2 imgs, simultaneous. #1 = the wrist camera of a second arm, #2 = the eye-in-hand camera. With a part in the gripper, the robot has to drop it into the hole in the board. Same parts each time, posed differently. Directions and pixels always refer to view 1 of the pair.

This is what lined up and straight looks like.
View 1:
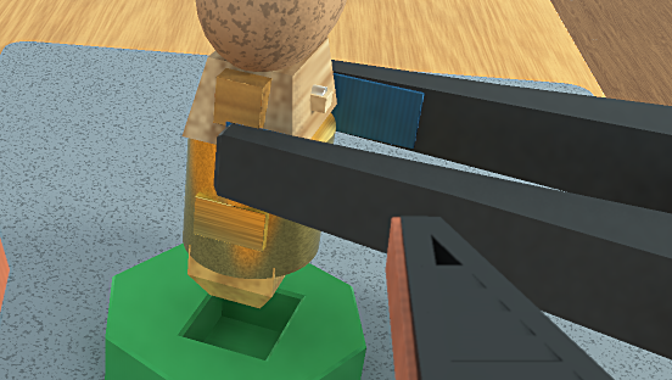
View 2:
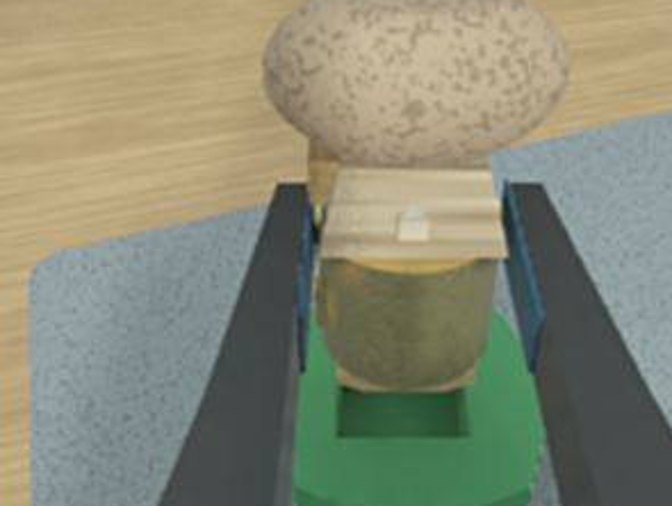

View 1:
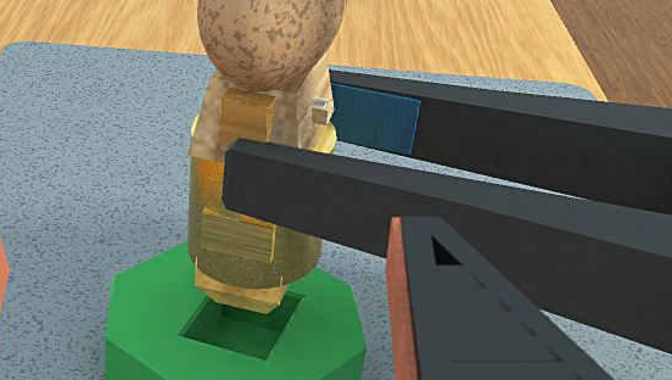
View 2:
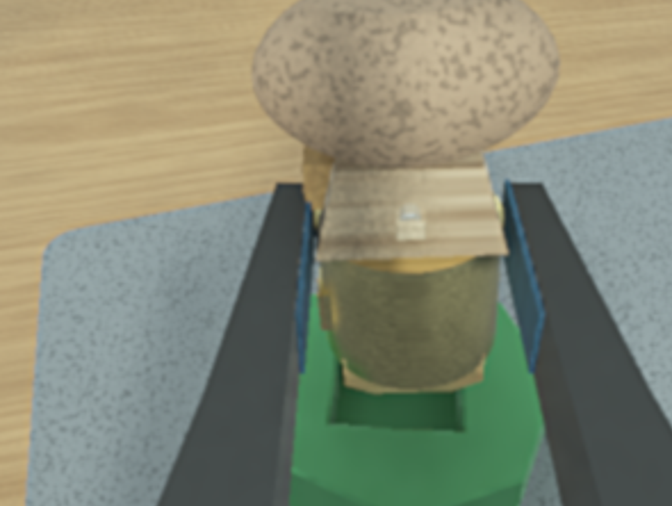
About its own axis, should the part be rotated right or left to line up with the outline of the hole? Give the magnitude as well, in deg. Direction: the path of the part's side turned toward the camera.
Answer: left, 4°

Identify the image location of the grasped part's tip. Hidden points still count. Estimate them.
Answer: (251, 288)

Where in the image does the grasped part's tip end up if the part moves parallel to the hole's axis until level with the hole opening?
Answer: (249, 308)

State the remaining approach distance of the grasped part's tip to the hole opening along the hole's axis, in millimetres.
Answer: 7 mm

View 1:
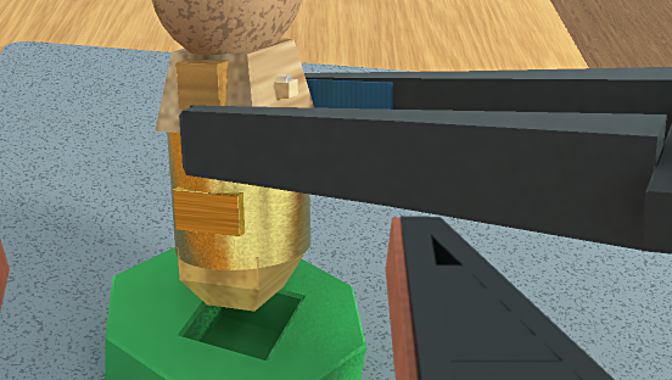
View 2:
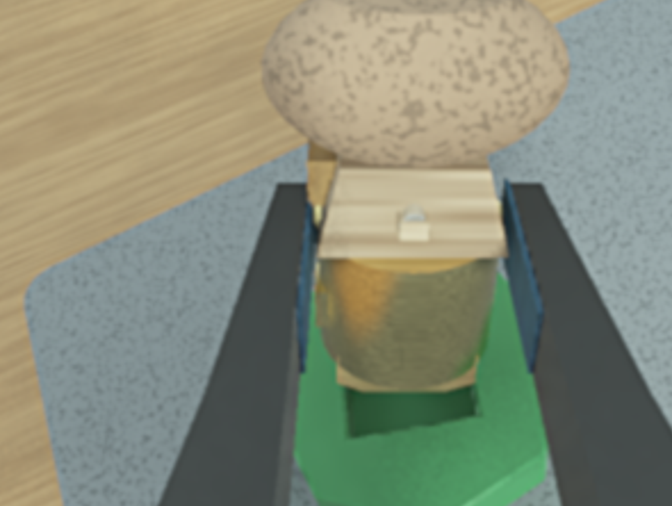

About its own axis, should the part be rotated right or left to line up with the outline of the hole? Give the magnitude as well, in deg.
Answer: right, 6°

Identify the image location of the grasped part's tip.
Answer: (245, 295)

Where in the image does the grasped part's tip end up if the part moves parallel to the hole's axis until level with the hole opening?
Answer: (244, 314)

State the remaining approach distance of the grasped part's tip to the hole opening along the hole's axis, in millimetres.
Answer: 7 mm

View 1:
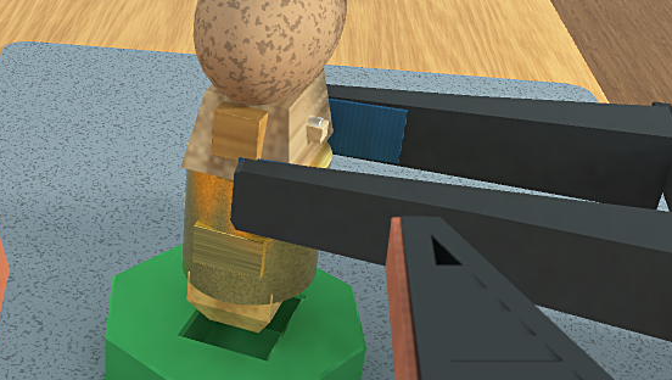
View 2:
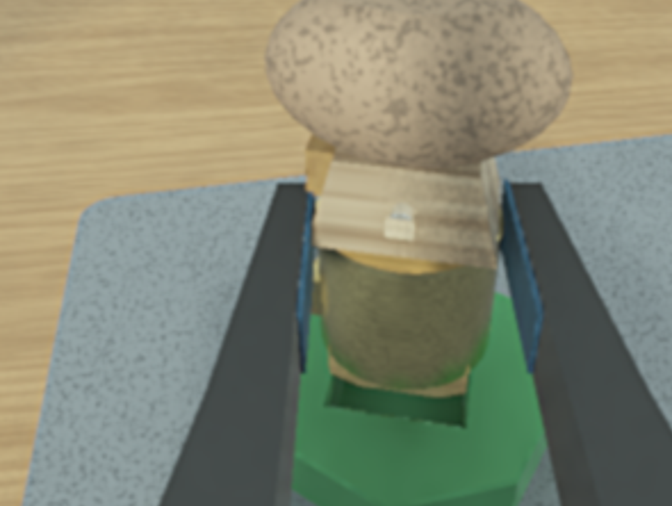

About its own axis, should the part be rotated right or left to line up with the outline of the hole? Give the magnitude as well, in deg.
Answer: 0°

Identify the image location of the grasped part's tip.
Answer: (245, 307)

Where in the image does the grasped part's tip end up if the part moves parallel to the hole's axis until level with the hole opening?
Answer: (245, 314)

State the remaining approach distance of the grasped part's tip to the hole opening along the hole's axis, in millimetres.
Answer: 2 mm

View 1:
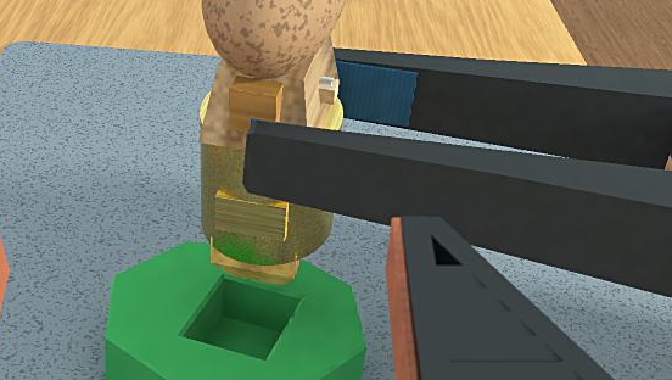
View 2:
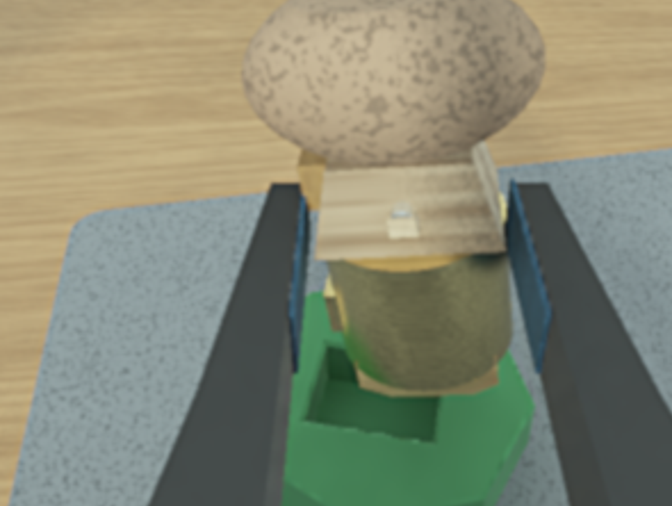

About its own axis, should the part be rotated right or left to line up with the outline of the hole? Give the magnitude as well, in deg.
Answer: left, 6°

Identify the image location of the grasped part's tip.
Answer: (265, 259)

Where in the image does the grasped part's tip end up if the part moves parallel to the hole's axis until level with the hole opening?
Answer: (262, 289)

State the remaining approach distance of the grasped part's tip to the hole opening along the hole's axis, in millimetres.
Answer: 11 mm

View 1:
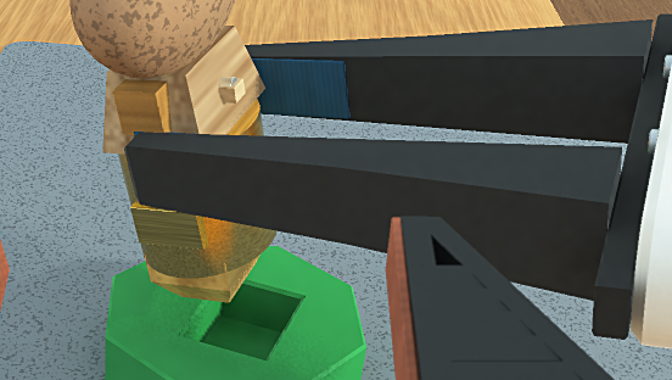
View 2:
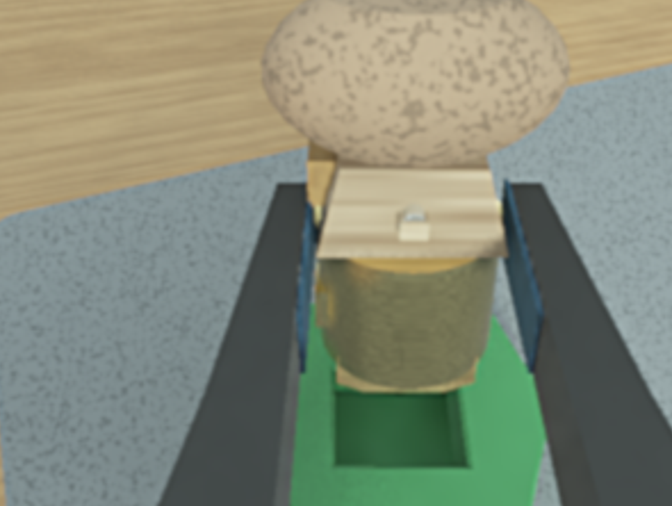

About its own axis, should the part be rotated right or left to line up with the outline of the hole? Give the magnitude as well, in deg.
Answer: right, 3°

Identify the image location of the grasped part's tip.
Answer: (219, 279)

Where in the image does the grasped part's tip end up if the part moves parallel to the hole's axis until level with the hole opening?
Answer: (217, 306)

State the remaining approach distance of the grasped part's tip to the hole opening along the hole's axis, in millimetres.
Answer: 9 mm
